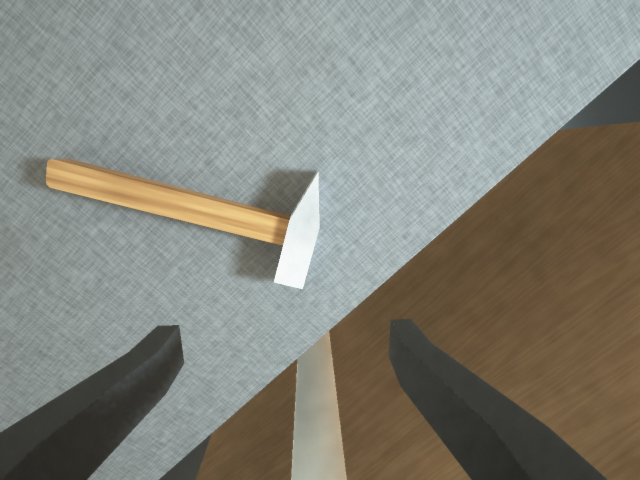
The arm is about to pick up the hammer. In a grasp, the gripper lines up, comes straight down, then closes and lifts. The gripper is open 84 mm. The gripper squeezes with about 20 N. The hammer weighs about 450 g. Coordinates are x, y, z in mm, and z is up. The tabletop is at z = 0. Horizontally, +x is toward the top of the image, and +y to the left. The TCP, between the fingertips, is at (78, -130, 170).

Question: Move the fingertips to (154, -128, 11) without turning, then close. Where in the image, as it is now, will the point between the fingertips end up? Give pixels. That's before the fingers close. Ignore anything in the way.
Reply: (293, 152)

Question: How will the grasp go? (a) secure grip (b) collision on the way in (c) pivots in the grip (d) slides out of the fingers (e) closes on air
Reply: e

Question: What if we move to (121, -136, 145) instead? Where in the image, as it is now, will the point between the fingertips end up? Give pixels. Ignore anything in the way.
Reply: (301, 224)

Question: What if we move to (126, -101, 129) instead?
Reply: (230, 207)

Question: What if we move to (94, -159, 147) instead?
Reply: (350, 282)
